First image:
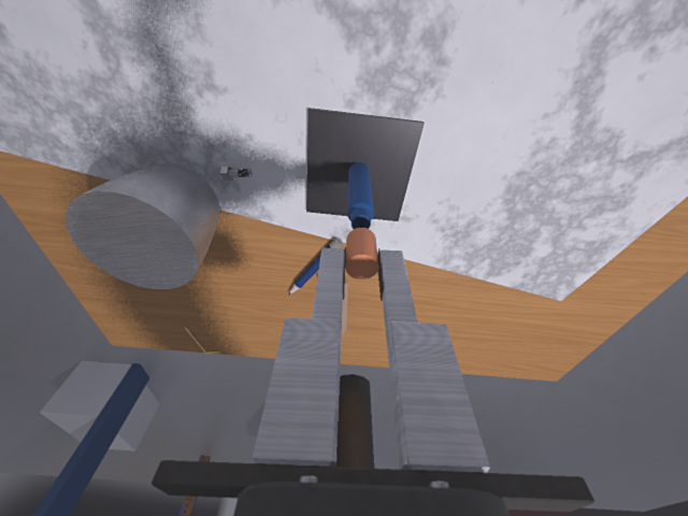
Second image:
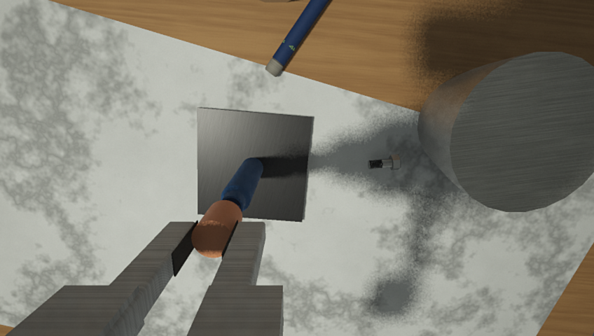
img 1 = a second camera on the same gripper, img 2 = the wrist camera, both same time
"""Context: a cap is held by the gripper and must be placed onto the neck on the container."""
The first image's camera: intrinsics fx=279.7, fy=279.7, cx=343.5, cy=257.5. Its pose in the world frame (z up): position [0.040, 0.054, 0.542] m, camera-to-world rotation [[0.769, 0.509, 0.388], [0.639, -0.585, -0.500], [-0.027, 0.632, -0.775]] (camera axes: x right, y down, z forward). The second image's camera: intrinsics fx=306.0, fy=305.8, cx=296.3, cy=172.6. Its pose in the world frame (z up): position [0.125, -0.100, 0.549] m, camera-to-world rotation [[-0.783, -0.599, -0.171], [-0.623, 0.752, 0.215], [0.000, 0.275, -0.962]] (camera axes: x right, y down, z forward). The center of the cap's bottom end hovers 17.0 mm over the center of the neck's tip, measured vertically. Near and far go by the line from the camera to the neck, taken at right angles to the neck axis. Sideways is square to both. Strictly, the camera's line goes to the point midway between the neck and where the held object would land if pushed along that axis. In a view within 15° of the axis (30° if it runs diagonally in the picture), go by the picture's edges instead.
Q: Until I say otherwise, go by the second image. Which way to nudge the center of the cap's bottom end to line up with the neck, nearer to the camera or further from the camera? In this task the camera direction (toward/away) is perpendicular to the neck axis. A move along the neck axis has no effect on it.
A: Further

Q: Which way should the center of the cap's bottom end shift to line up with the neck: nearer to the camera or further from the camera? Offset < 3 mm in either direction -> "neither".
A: neither

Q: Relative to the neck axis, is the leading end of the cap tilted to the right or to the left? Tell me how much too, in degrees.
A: 0°
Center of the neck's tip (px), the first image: (360, 224)
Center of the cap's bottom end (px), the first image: (361, 239)
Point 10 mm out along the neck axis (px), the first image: (361, 232)
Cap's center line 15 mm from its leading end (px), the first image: (361, 254)
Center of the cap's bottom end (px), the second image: (225, 216)
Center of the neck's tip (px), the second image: (231, 206)
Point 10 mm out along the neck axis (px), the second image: (227, 213)
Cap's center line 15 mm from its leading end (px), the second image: (218, 228)
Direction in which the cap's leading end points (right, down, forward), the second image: [0.00, -0.27, 0.96]
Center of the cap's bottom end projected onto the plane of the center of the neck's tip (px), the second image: (231, 204)
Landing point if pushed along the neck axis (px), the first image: (360, 225)
